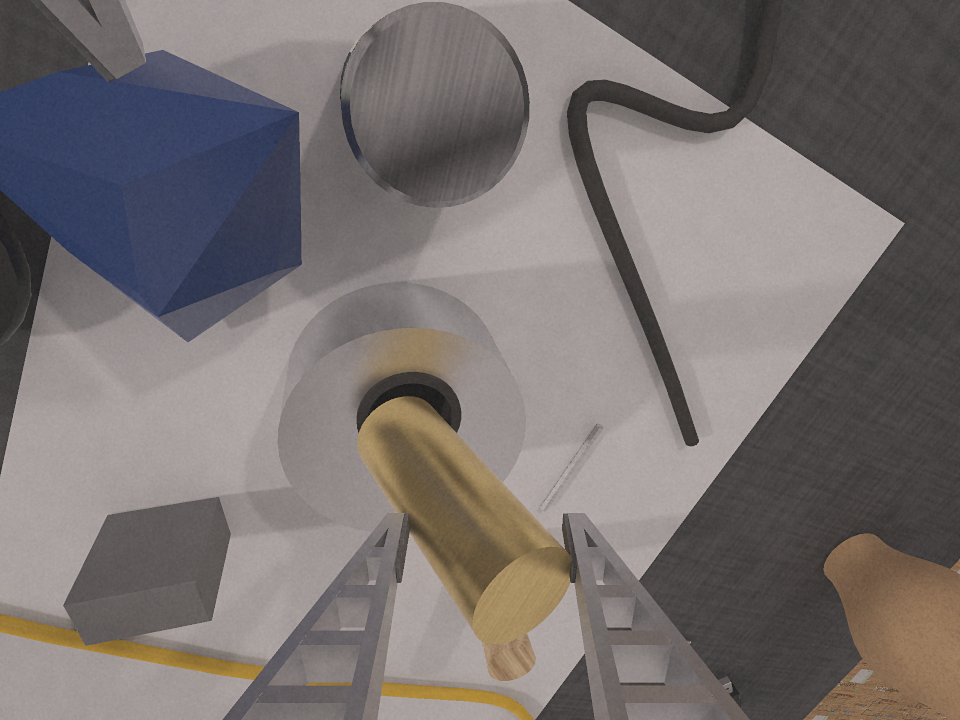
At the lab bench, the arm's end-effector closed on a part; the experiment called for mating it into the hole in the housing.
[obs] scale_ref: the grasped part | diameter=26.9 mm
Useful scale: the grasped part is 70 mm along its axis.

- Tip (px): (398, 434)
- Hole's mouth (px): (410, 420)
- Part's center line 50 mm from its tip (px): (480, 538)
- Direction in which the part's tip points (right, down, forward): [-0.51, -0.42, 0.75]
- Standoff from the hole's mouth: 6.0 mm
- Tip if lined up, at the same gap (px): (412, 430)
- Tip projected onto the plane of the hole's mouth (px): (396, 423)
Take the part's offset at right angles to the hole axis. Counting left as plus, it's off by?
4.3 mm
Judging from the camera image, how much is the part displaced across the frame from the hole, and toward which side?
4.3 mm toward the left
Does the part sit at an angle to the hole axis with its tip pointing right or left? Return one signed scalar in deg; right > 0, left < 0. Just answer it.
-18
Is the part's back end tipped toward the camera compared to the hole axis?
No
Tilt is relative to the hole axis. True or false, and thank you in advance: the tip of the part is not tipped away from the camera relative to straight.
True
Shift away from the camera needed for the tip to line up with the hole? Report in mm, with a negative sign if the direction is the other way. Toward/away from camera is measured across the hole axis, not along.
-0.4
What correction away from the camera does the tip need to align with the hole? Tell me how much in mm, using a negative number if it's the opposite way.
-0.4
